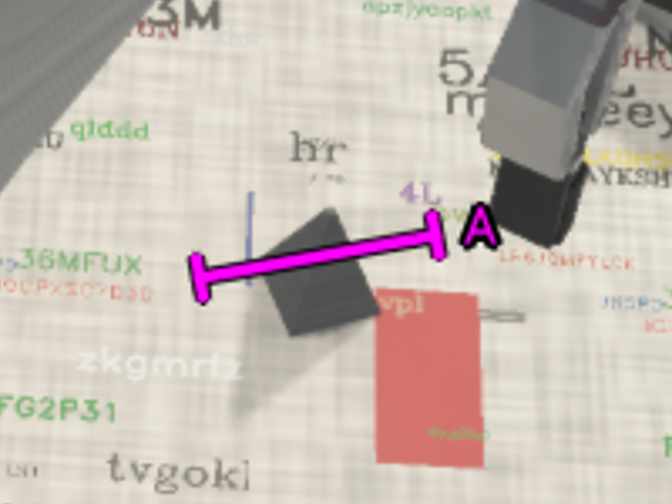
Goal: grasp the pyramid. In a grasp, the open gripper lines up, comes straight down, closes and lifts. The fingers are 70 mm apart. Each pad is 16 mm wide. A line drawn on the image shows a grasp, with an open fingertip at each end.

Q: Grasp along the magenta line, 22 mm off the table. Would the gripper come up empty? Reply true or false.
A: false
